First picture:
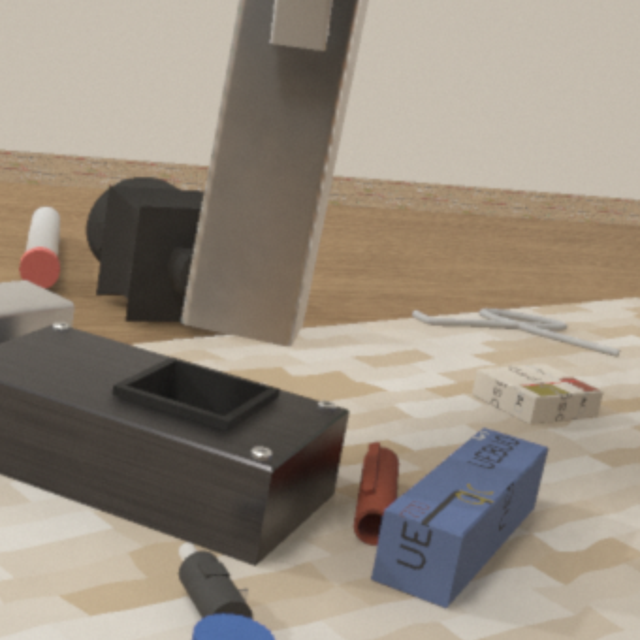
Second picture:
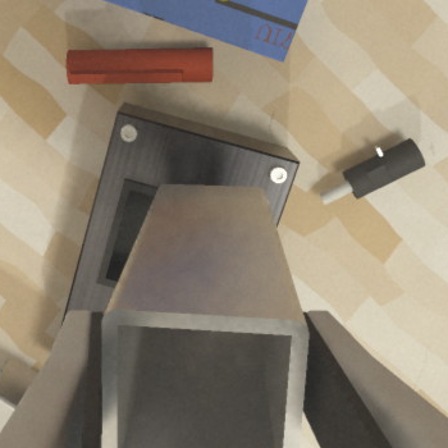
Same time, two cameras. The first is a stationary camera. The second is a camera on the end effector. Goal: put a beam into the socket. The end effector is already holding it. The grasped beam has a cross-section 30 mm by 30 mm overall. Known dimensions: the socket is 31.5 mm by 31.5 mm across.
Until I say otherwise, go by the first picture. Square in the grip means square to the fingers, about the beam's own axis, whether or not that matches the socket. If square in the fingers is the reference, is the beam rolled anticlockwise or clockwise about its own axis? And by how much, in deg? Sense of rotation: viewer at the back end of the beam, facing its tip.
0 degrees
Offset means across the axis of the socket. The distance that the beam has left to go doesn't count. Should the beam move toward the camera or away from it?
away
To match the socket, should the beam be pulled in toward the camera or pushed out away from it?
Pushed out
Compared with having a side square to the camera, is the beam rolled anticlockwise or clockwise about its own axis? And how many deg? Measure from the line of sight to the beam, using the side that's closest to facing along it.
7 degrees clockwise
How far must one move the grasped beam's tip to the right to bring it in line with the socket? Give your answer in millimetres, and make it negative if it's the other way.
-9.8
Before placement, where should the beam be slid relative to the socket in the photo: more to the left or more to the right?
It should be slid more to the left.
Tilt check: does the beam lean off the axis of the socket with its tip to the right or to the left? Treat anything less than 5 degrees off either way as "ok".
ok
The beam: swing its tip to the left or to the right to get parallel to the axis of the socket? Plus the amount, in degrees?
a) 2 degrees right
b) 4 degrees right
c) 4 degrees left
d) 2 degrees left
a
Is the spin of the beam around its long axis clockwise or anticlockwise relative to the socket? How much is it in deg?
15 degrees anticlockwise
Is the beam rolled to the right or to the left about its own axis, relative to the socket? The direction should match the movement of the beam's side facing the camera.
Right
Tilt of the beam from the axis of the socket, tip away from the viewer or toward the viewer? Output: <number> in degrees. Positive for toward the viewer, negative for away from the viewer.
3
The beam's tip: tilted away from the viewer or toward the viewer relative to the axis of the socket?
Toward
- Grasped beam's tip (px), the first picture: x=243, y=323
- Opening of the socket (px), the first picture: x=198, y=387
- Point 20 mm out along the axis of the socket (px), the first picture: x=208, y=321
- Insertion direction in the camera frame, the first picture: [-0.14, 0.95, 0.28]
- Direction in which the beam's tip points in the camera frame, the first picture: [-0.17, 0.96, 0.24]
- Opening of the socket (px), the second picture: x=163, y=248
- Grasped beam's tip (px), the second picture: x=209, y=237
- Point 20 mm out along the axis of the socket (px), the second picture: x=162, y=268
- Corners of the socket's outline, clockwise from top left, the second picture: x=129, y=189, x=225, y=216, x=196, y=304, x=105, y=278
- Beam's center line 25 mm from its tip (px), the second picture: x=207, y=264
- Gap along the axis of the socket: 25.3 mm
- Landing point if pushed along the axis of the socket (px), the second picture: x=206, y=214
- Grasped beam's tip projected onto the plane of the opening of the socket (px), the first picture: x=230, y=409
